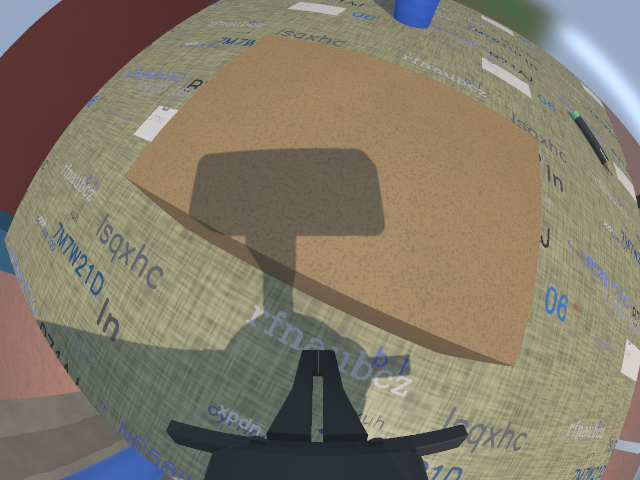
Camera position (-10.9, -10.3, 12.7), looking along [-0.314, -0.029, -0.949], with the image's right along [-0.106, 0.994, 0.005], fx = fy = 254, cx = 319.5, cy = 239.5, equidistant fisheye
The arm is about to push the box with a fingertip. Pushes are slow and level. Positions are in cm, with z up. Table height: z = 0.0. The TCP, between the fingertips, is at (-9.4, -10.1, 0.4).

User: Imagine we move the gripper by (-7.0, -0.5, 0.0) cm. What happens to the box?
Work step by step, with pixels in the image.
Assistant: The push goes from (318, 352) to (323, 214).
In the image, it goes mostly up.
The center of mass is at (355, 175). Projected to the push's height, it's at (349, 199).
The push's line passes left of the center of mass.
Pushing up, left of the center of mass, turns it clockwise.
Answer: It slides, and turns clockwise by about 5° (seen from above).
